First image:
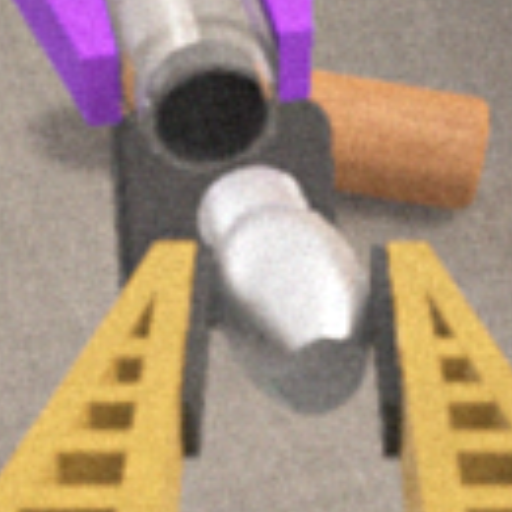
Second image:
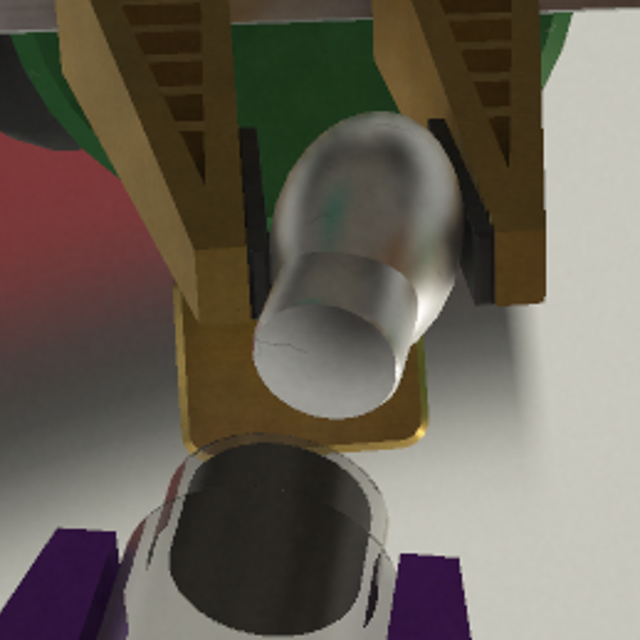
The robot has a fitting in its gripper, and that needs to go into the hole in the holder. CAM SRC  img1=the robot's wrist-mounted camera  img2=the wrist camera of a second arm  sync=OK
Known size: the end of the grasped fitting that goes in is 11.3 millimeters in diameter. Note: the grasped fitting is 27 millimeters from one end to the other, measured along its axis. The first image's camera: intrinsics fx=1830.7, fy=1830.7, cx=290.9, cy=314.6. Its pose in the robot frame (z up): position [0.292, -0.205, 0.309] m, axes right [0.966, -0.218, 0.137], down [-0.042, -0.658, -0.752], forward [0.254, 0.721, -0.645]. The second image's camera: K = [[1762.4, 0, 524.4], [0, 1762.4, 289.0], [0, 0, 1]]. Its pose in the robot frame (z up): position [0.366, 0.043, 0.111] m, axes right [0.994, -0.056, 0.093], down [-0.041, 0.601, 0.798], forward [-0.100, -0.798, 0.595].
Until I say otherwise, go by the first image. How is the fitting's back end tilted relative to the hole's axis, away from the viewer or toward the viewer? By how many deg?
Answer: toward, 1 deg
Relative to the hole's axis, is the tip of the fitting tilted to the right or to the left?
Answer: left
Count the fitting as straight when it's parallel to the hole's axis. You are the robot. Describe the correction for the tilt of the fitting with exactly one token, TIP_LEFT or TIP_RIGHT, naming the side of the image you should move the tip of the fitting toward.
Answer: TIP_RIGHT
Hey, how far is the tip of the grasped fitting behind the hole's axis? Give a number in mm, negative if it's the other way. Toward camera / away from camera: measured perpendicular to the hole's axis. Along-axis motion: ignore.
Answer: +3.4
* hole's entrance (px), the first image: (212, 117)
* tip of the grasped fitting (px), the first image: (248, 208)
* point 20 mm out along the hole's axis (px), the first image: (248, 234)
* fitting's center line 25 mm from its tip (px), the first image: (316, 362)
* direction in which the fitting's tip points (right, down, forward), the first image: [-0.28, -0.64, 0.72]
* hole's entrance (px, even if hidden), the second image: (278, 511)
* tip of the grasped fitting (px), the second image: (325, 362)
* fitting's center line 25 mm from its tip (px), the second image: (387, 179)
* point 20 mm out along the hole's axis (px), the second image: (321, 327)
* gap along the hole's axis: 12.3 mm
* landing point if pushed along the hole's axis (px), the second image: (299, 479)
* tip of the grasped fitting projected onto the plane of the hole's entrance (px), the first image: (226, 138)
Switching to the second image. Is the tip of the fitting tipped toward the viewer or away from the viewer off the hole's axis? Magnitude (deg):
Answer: toward, 1 deg
